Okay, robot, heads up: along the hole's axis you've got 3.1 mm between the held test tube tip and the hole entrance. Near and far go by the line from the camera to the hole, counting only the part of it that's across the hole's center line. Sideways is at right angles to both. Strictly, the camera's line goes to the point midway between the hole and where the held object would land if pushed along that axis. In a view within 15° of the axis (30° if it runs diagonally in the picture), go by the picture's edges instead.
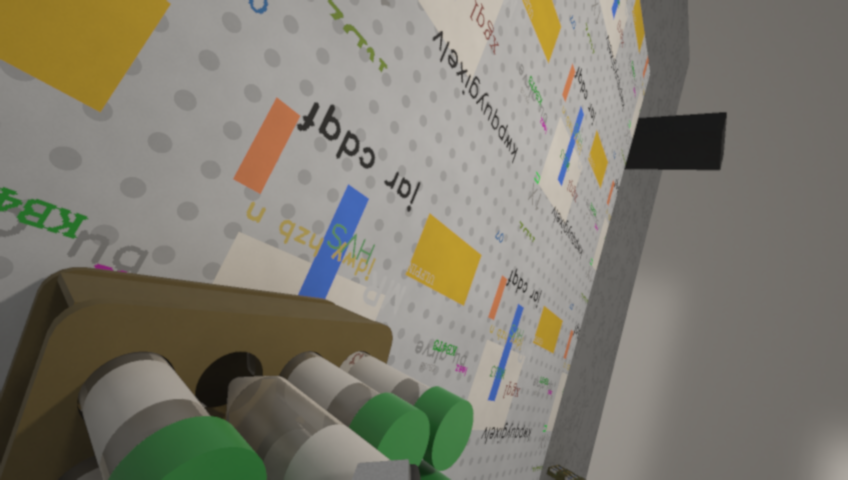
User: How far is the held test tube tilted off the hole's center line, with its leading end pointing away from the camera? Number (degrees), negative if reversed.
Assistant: 0
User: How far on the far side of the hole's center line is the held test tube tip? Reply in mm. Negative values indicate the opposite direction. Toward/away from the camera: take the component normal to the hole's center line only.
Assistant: 0.2
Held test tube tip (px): [236, 385]
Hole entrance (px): [231, 383]
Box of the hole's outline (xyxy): [195, 351, 262, 415]
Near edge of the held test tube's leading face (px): [232, 380]
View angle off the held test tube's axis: 35 deg
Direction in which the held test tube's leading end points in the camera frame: [-0.75, -0.14, 0.65]
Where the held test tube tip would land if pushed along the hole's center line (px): [233, 381]
